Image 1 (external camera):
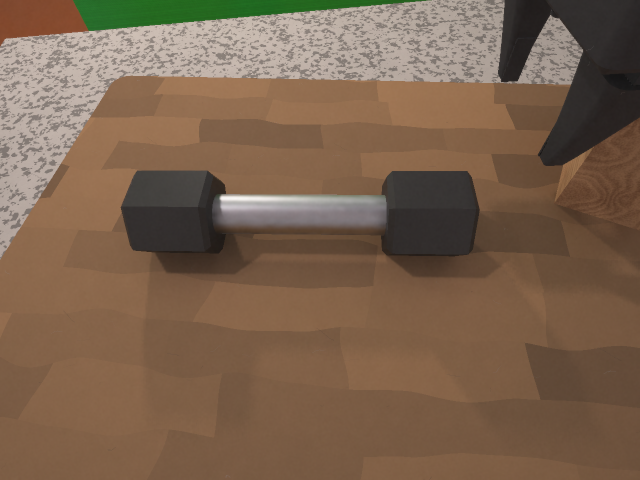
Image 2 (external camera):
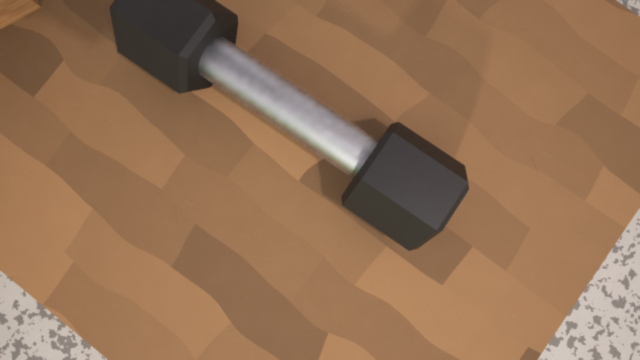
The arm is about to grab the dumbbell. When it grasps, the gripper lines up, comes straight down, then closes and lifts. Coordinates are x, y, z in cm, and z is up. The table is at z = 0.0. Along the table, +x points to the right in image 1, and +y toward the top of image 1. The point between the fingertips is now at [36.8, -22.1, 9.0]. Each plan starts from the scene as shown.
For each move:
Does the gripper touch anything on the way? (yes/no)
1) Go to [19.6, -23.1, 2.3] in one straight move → yes
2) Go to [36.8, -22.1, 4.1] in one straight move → no
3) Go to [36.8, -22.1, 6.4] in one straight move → no
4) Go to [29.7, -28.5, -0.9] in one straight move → yes
